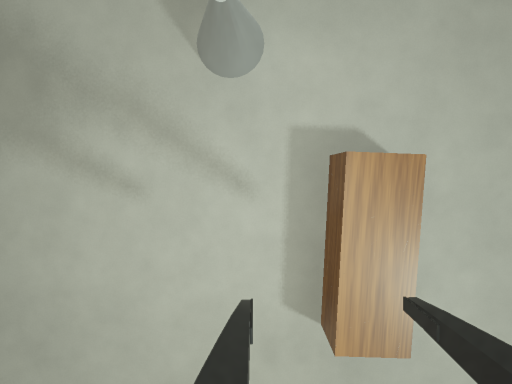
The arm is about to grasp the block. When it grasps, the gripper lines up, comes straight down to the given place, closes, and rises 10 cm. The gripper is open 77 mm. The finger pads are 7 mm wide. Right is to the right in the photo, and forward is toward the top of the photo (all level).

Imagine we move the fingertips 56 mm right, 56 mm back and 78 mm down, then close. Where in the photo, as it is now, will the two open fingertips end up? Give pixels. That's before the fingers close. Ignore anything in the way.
(322, 325) and (417, 324)

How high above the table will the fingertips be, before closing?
20 mm

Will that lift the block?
Yes.

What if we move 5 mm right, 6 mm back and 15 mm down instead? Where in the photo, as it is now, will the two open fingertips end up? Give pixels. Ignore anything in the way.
(262, 303) and (397, 301)

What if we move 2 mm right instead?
(257, 305) and (407, 303)

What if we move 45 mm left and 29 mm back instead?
(166, 358) and (314, 356)

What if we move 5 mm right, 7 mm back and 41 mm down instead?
(261, 286) and (376, 284)

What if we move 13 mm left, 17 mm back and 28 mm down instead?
(232, 310) and (356, 308)

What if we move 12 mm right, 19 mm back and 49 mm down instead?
(270, 298) and (381, 297)
